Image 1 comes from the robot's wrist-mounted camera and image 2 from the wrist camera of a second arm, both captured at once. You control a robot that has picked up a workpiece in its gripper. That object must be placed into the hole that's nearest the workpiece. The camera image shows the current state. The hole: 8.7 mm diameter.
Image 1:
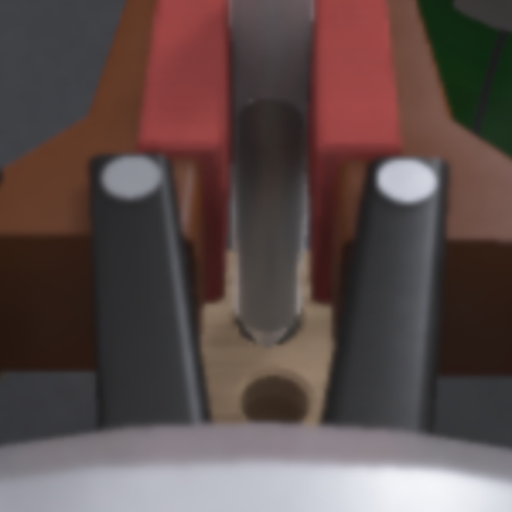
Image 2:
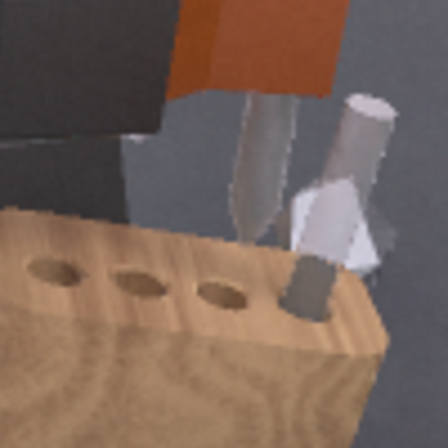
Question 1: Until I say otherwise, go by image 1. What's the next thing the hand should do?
Swing the workpiece's back end 2.2° right and 6.5° to the far side, pivoting on its tip. Shift the workpiece 1.6 mm right and 1.7 mm to the near side. Then slide it straight in.
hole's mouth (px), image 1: (275, 398)
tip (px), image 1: (267, 342)
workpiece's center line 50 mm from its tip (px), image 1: (271, 22)
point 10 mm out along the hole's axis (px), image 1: (280, 342)
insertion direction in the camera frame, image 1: [-0.06, 0.83, 0.56]
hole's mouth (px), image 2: (223, 292)
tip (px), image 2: (246, 246)
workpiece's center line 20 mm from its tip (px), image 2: (267, 131)
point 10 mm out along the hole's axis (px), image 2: (240, 239)
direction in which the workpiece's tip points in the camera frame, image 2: [-0.22, 0.87, 0.43]
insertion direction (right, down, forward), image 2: [-0.33, 0.84, 0.43]
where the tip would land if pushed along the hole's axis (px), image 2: (232, 290)
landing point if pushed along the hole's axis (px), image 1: (263, 387)
